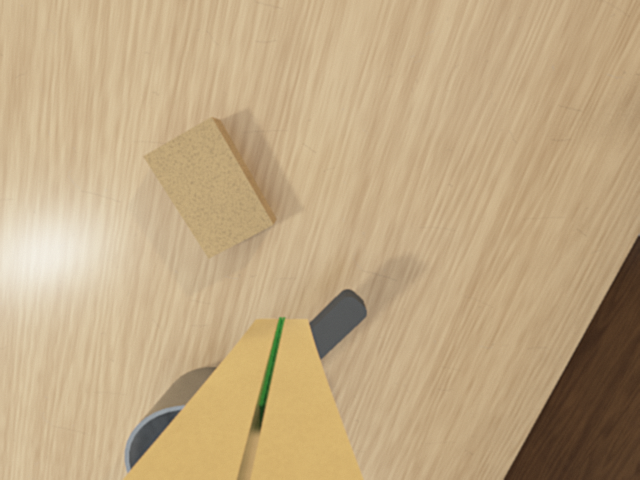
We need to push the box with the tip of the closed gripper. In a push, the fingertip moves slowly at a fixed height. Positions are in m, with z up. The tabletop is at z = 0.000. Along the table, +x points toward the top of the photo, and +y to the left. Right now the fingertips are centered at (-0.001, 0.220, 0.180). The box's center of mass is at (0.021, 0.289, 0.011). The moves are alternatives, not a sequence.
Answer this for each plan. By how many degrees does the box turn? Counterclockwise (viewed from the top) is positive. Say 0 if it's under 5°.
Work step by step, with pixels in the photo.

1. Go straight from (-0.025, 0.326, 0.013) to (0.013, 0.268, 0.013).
Center of mass: (214, 189)
Path: (170, 248) to (241, 200)
Looking along the push, its line passes 0.018 m right of the center of mass.
Pushing on the right turns it counterclockwise.
Answer: 42

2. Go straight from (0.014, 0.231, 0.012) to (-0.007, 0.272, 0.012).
Center of mass: (214, 189)
Path: (290, 198) to (238, 225)
Looking along the push, its line passes 0.033 m left of the center of mass.
Pushing on the left turns it clockwise.
Answer: -30

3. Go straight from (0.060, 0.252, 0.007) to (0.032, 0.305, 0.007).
Center of mass: (214, 189)
Path: (260, 136) to (194, 174)
Looking along the push, its line passes 0.018 m right of the center of mass.
Pushing on the right turns it counterclockwise.
Answer: 40

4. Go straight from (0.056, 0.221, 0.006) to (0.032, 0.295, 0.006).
Center of mass: (214, 189)
Path: (302, 142) to (206, 174)
Looking along the push, its line passes 0.013 m right of the center of mass.
Pushing on the right turns it counterclockwise.
Answer: 31

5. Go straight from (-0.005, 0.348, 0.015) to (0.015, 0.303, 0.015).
Center of mass: (214, 189)
Path: (138, 223) to (194, 197)
Looking along the push, its line passes 0.001 m left of the center of mass.
That leaves almost no lever to turn it.
Answer: 0

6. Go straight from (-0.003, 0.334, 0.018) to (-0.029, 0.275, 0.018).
Center of mass: (214, 189)
Path: (154, 221) to (234, 254)
Looking along the push, its line passes 0.040 m right of the center of mass.
Pushing on the right turns it counterclockwise.
Answer: 21
